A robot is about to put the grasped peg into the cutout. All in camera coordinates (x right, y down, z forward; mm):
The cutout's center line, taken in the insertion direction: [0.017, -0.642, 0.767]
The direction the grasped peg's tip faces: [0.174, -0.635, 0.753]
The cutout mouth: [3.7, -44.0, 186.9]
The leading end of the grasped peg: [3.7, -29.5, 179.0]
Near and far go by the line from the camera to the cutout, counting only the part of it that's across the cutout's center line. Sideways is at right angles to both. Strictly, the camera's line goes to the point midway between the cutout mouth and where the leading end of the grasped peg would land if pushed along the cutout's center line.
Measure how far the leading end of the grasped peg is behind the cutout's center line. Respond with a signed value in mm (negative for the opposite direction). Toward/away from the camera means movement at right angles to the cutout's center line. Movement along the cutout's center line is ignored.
6.1
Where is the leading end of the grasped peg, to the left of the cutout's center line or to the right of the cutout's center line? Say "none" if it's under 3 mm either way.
none
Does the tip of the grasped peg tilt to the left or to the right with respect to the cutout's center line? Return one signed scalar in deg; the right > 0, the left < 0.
9
